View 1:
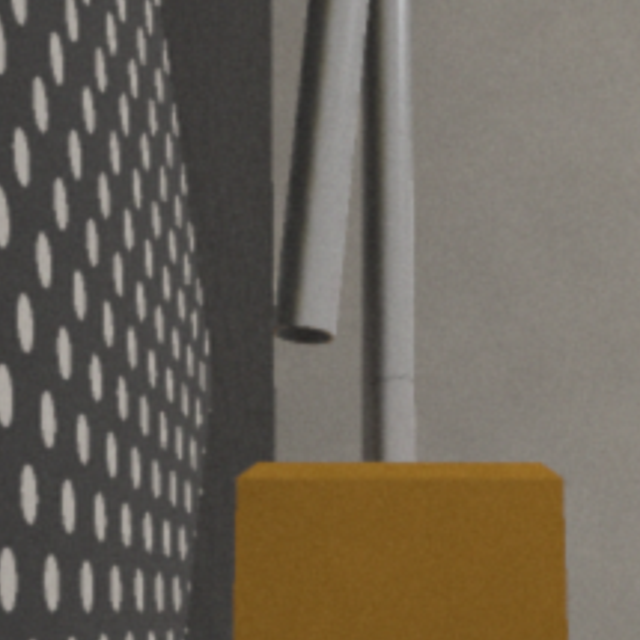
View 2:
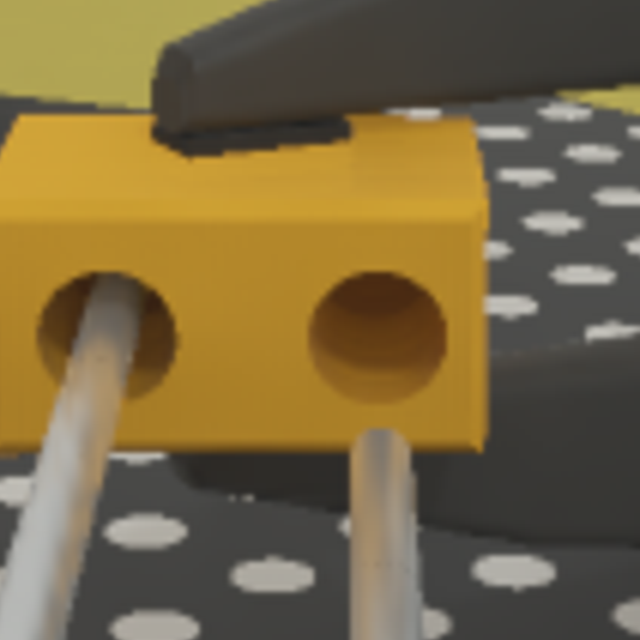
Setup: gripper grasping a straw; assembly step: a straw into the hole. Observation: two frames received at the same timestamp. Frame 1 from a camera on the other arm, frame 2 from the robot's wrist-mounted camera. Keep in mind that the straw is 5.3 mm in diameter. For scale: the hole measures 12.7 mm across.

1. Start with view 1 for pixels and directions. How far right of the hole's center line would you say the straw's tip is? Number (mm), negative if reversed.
-7
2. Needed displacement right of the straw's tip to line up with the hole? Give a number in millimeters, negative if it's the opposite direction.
7
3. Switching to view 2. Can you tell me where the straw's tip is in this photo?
[380, 456]
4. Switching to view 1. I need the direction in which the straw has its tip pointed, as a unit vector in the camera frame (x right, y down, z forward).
[-0.09, 0.97, -0.22]
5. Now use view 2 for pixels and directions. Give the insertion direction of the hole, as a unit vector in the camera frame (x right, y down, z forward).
[-0.02, -0.32, 0.95]
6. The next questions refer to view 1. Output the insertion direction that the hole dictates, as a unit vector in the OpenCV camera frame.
[0.00, 0.98, -0.22]
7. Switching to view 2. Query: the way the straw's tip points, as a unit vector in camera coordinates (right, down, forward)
[-0.02, -0.24, 0.97]
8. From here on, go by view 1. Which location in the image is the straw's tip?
[303, 335]
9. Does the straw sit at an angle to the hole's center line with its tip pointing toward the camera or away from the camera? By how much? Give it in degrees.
0 deg
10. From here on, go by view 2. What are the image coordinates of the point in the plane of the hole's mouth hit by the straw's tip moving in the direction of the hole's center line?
[379, 414]
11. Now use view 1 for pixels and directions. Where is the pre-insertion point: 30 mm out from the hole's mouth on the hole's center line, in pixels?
[390, 138]
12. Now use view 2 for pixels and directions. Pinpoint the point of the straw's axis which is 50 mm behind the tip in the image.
[386, 617]
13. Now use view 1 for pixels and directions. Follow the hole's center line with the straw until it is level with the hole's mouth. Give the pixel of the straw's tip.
[301, 483]
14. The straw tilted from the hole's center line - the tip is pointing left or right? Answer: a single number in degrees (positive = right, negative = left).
-5
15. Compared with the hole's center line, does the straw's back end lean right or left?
right
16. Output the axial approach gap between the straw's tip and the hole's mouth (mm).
12 mm
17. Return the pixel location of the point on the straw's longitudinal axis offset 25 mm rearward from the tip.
[332, 58]
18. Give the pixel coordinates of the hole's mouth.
[391, 483]
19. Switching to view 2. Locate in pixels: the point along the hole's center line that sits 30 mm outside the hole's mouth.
[381, 440]
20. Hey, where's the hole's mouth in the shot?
[377, 338]
